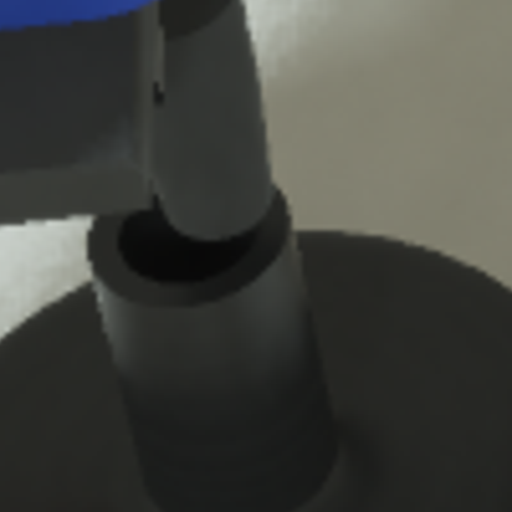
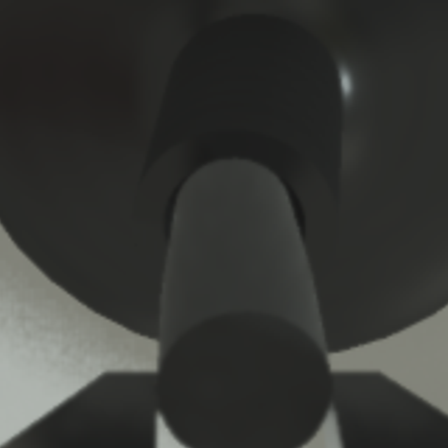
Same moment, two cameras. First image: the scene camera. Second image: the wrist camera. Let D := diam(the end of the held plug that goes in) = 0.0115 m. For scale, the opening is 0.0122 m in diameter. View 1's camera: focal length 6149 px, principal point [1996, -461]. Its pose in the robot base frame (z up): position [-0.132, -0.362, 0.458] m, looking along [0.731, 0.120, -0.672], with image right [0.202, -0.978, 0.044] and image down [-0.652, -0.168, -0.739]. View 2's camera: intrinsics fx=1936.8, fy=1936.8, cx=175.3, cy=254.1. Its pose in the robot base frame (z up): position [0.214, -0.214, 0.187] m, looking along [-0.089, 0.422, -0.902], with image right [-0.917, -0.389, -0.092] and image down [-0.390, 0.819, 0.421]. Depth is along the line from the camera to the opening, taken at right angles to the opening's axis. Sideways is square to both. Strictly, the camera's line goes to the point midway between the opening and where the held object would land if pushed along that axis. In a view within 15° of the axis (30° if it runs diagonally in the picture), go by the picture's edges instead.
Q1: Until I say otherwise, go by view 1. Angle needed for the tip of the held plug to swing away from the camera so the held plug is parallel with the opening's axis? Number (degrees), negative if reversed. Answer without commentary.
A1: -5
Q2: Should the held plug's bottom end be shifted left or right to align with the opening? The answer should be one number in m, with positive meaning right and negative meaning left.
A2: -0.0032
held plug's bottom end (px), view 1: [218, 196]
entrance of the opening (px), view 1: [188, 232]
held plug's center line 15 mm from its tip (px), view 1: [192, 93]
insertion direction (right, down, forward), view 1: [-0.04, 0.74, 0.67]
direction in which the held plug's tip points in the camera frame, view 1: [-0.06, 0.67, 0.74]
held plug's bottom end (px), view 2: [232, 212]
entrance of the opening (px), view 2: [234, 226]
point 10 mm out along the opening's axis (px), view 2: [226, 276]
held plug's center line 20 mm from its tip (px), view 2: [239, 322]
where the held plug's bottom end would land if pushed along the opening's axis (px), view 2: [236, 191]
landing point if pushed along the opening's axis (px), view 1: [225, 228]
